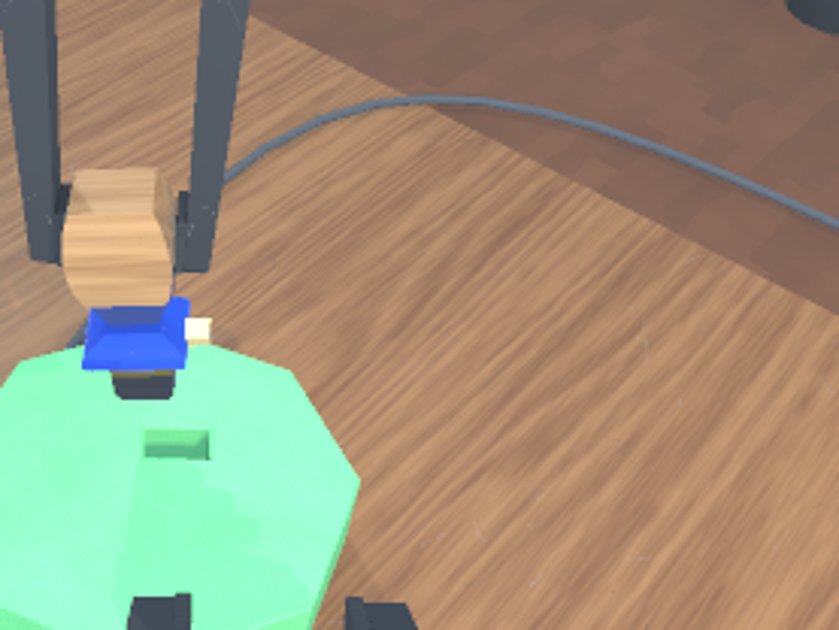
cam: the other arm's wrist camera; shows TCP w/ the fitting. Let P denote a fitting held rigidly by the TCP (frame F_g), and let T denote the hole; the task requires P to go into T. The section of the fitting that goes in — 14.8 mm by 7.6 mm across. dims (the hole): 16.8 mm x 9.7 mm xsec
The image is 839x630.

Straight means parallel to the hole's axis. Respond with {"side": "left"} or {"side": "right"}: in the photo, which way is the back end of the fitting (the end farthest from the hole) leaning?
{"side": "left"}

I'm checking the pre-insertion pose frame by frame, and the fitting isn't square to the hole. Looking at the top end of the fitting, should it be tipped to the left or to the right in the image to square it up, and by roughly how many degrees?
To the right, about 8°

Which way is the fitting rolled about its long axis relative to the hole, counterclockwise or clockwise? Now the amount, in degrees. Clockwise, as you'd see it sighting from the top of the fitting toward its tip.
3° clockwise

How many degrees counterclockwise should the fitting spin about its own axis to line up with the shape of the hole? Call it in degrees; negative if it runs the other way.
3

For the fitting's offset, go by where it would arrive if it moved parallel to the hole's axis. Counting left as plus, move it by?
-8.3 mm

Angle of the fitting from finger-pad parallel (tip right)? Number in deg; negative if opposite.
8

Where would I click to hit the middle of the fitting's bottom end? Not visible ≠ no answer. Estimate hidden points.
(146, 390)

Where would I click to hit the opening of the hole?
(177, 441)

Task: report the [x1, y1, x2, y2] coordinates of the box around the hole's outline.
[143, 426, 210, 457]

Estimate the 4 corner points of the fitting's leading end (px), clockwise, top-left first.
(124, 381), (171, 380), (169, 399), (122, 400)

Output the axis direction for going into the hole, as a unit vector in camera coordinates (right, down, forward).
[-0.06, 0.70, 0.71]

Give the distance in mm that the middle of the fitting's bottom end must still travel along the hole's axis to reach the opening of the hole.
16.1 mm

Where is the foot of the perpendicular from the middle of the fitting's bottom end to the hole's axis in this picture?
(179, 400)

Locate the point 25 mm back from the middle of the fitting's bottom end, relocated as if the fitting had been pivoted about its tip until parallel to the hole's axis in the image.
(149, 319)
